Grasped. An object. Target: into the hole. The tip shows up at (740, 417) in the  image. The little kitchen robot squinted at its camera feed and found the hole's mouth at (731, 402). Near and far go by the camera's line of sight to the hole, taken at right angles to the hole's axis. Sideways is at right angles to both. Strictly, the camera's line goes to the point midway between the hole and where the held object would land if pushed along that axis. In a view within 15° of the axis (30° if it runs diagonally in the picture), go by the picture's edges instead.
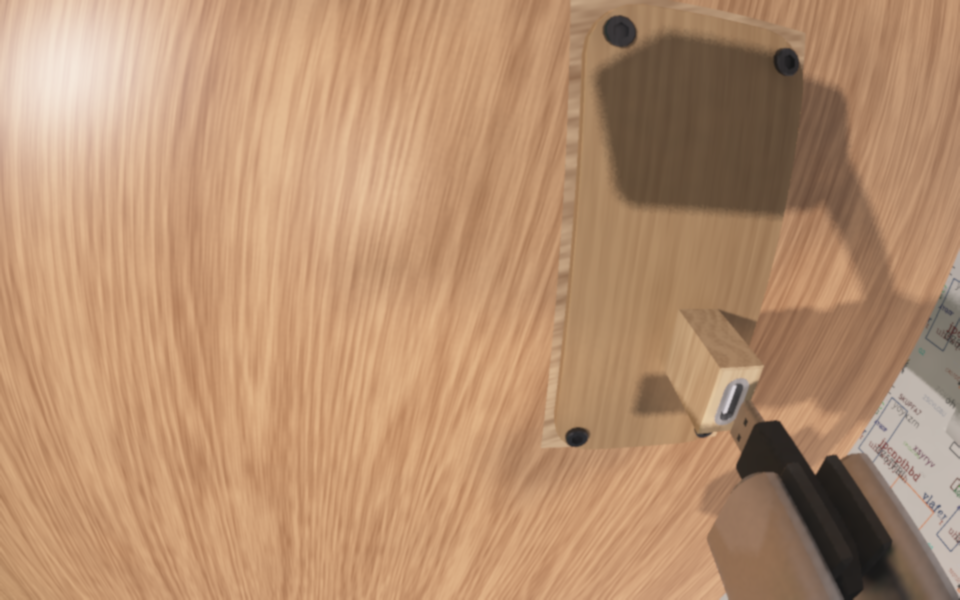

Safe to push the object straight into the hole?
Yes. It's lined up and straight, so slide it straight in.

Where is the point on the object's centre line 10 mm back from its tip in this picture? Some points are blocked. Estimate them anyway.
(764, 456)

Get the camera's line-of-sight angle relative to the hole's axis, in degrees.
50 degrees

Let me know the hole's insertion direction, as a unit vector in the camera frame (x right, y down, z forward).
[0.00, -0.46, 0.89]

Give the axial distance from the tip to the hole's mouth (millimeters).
4.1 mm

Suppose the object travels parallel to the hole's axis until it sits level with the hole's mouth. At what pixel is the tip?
(731, 402)
